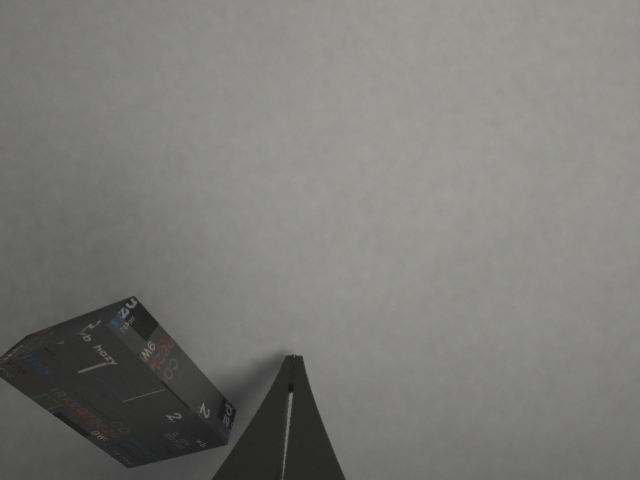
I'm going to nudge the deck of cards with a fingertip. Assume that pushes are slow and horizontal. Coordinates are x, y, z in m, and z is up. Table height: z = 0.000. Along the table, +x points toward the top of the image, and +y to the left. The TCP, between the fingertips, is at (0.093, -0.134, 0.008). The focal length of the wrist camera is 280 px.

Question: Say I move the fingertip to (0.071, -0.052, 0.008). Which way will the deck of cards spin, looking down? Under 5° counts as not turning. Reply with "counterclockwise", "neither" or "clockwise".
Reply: neither

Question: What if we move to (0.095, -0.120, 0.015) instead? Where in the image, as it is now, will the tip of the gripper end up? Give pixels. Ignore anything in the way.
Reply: (260, 368)

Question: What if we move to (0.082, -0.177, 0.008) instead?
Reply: (384, 373)
